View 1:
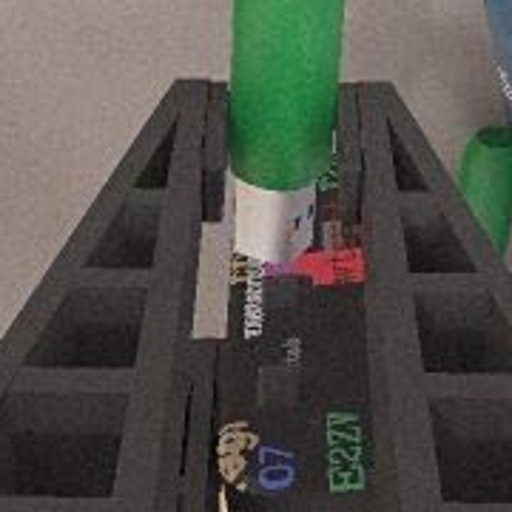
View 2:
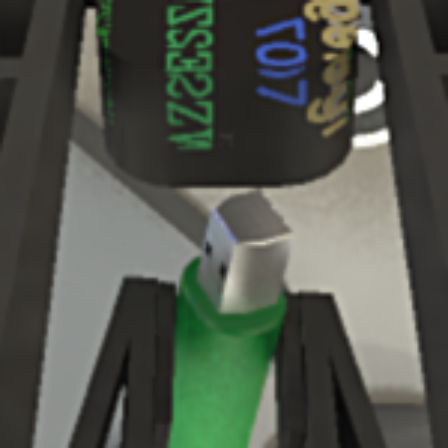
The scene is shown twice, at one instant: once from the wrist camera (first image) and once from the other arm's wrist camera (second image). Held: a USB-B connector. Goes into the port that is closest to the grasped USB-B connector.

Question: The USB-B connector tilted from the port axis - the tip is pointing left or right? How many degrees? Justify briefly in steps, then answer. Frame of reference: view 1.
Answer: Tip at (275, 246)
30 mm back along its center line: (287, 29)
If it were straight, that would be at (242, 29)
The difference has a component of 44.4 px right
At about 8.72 px/mm, that's 44.4 / 8.72 = 5.1 mm
Its tail end leans asin(5.1 / 30) = 10° that way, so its tip points left
Answer: Left, 10°
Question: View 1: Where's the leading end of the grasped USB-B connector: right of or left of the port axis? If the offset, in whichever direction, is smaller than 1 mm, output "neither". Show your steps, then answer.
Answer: Tip at (275, 246), port at (286, 384)
Gap along the axis ≈ 22.0 mm
Pushed straight in, it lands at (296, 383)
Its miss has a component of 9.8 px right
Scale that way ≈ 7.57 px/mm
Offset = 9.8 / 7.57 = 1.3 mm
Answer: Right
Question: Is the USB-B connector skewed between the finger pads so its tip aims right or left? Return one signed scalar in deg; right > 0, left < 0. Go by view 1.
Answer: -2
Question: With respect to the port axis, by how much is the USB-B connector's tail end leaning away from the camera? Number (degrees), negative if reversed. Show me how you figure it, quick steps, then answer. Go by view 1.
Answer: If it were straight, the USB-B connector would be seen about 56° from end-on
It's seen about 55° from end-on
Its tail end leans 56 - 55 = 1° closer to the camera, so its tip points farther from the camera
Answer: -1
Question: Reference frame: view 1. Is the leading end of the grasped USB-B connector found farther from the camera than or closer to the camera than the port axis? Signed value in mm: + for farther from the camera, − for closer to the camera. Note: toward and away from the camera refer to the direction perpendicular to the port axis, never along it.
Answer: -0.2
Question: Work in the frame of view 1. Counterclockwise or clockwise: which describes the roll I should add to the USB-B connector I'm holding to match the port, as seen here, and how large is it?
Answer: Counterclockwise, 29°.
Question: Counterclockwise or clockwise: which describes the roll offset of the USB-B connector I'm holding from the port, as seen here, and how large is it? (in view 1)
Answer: Clockwise, 29°.
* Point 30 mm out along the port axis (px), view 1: (256, 192)
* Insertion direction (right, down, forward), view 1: [0.12, 0.88, 0.47]
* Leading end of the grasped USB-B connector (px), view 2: (250, 217)
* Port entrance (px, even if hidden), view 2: (263, 70)
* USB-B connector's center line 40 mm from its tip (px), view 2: (198, 436)
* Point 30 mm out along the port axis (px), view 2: (262, 265)
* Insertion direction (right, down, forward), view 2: [-0.02, -0.83, -0.55]
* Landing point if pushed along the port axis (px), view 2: (250, 70)
